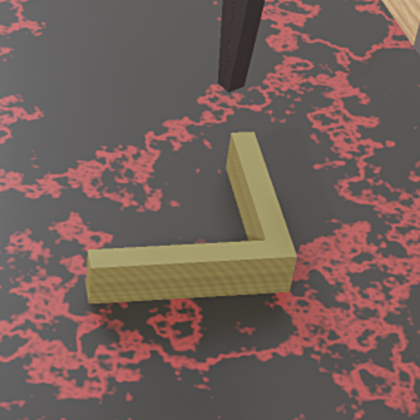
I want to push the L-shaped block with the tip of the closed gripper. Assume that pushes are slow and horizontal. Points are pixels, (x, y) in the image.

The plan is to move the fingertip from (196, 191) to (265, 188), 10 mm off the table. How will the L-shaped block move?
It slides, and turns clockwise by about 15° (seen from above).

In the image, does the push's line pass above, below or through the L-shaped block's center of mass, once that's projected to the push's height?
Above it

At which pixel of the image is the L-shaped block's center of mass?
(221, 238)

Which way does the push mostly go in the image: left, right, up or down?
right
